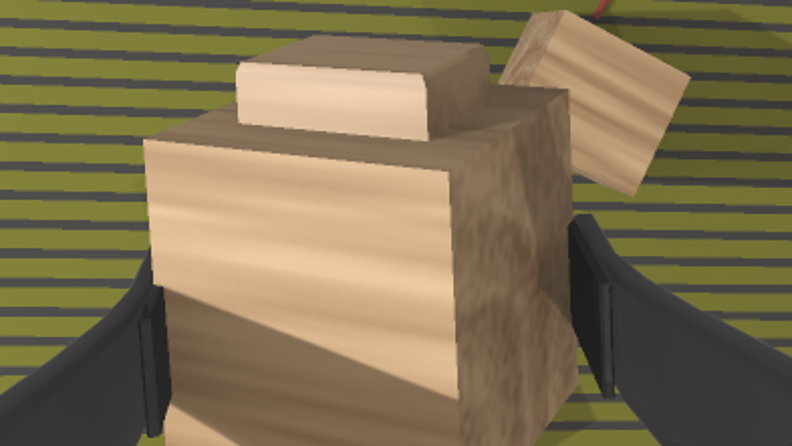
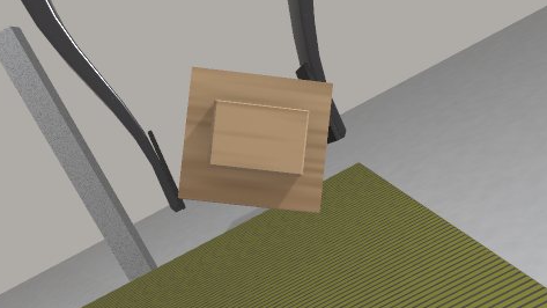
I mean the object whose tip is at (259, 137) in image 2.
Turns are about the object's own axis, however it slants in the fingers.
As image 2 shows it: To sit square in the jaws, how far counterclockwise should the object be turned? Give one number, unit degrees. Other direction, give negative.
30

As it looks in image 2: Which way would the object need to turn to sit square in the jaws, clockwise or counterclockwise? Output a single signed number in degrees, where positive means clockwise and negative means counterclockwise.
-30

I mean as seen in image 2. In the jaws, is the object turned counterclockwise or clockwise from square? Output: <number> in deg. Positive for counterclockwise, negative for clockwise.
-30
